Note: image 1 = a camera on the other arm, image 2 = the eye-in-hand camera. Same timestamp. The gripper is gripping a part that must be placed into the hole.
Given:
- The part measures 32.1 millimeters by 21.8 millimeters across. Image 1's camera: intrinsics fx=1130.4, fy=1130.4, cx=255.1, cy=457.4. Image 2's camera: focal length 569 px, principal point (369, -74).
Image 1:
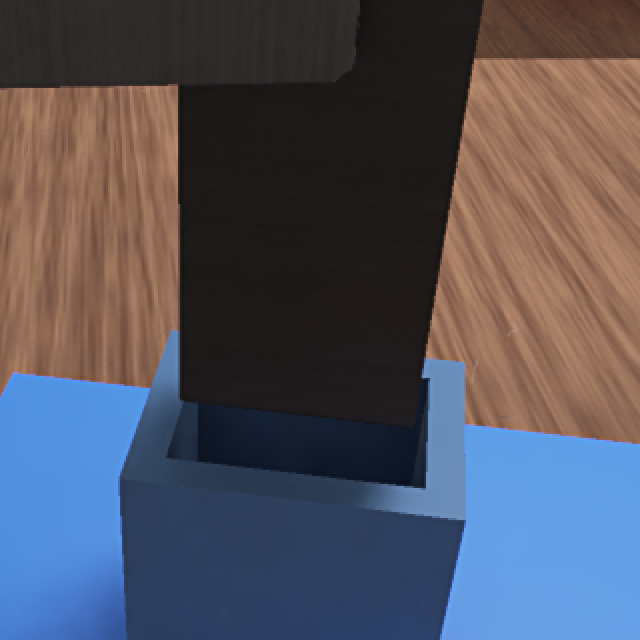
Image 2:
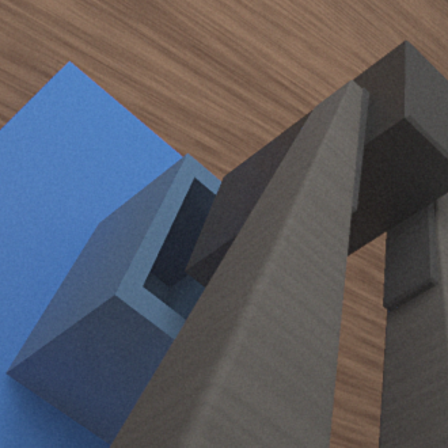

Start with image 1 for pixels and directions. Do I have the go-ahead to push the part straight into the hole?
Not yet. Shift the part 2 mm further from the camera. Then push it straight in.
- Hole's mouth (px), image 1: (304, 416)
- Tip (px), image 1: (303, 372)
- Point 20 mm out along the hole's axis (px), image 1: (314, 302)
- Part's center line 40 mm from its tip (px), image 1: (325, 102)
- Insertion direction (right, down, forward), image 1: [-0.04, 0.77, 0.64]
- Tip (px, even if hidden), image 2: (232, 244)
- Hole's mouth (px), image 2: (206, 253)
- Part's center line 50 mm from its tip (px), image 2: (361, 153)
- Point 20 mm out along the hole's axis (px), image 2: (253, 220)
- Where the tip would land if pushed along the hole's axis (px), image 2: (210, 259)
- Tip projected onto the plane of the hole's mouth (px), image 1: (299, 423)
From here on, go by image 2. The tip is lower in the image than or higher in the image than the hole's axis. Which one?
Lower
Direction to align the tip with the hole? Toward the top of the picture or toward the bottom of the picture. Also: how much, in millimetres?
Up, 2 mm
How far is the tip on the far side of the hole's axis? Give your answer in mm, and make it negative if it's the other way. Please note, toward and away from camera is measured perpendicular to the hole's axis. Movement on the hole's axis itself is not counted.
1
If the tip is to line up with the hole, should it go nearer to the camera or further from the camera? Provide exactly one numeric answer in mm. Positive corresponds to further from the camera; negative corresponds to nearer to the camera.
-1
